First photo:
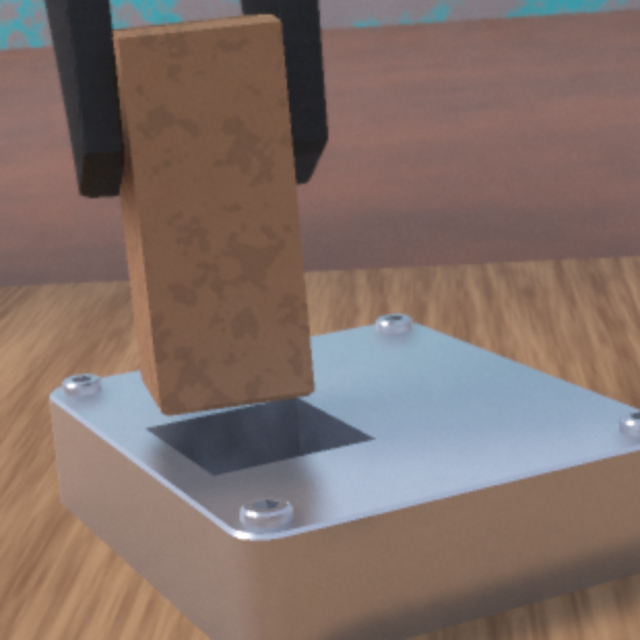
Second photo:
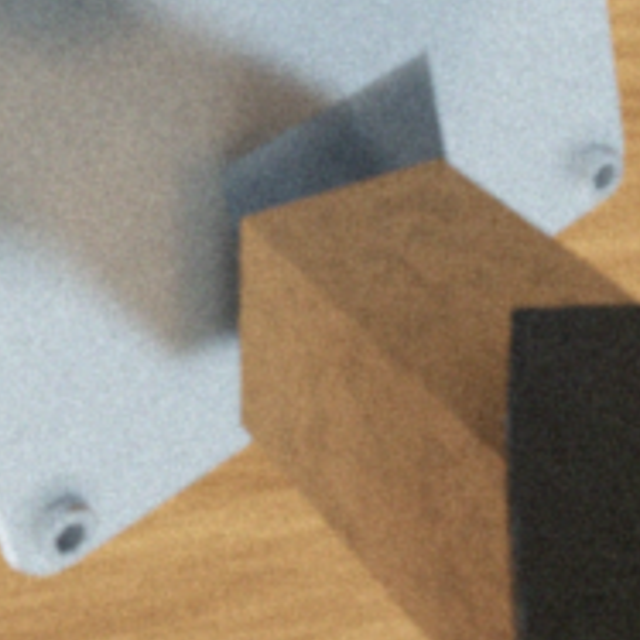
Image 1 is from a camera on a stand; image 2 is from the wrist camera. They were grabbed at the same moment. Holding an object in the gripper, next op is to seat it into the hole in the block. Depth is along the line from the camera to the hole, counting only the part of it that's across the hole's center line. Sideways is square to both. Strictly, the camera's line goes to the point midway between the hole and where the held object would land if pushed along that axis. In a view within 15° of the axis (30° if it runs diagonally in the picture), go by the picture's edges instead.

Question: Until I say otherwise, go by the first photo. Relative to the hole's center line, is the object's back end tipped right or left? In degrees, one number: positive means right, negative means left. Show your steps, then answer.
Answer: Tip at (225, 390)
50 mm back along its center line: (189, 48)
If it were straight, that would be at (198, 49)
The difference has a component of 9.0 px left
At about 7.12 px/mm, that's 9.0 / 7.12 = 1.3 mm
Its back end leans asin(1.3 / 50) = 1° that way, so its tip points right
So: -1
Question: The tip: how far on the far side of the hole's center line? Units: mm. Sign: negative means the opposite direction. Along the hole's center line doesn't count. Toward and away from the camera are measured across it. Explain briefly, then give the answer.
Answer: The first photo: tip at (225, 390), hole at (257, 433)
The second photo: tip at (336, 284), hole at (349, 212)
Let g be the gap along the axis, d the offset away from the first photo's camera, and s the offset to the right in the first photo
s ≈ -4.2 mm
In the first photo it looks 6.7 mm out along the axis: 0.95 g + 0.32 d = 6.7
In the second photo it looks 2.8 mm out along the axis: 0.74 g - 0.56 d - 0.38 s = 2.8
Solving: g = 5.4 mm, d = 5.0 mm
So: 5.0
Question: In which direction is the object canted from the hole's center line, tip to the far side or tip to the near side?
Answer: near side
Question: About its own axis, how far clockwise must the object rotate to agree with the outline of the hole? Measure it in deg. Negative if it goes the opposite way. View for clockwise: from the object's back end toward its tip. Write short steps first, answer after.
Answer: Across its tip, its midline runs from (157, 400) to (292, 381)
Matched to the hole, that would run from (162, 403) to (287, 378)
So it's rolled about 14° clockwise
So: -14
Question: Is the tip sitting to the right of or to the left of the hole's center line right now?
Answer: left
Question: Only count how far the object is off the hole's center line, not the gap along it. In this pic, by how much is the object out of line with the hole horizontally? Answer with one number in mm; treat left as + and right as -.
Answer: +4.2 mm
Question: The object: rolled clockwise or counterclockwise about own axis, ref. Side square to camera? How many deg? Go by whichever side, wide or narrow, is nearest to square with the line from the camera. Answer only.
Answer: 9° counterclockwise
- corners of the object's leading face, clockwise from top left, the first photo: (148, 385), (278, 367), (307, 396), (167, 416)
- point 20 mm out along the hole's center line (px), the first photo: (247, 301)
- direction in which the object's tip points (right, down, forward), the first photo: [0.10, 0.97, 0.24]
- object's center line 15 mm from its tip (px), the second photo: (431, 371)
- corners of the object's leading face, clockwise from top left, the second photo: (245, 219), (428, 164), (418, 343), (242, 407)
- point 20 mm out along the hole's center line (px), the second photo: (486, 311)
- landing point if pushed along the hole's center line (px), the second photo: (302, 258)
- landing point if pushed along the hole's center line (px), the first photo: (228, 425)
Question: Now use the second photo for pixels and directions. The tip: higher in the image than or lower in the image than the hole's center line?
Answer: lower
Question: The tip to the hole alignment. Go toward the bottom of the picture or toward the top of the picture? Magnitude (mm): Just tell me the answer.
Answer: 6.3 mm up
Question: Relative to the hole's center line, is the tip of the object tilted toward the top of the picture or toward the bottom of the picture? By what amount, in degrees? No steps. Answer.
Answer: 3° up
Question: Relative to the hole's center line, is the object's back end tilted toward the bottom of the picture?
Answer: yes
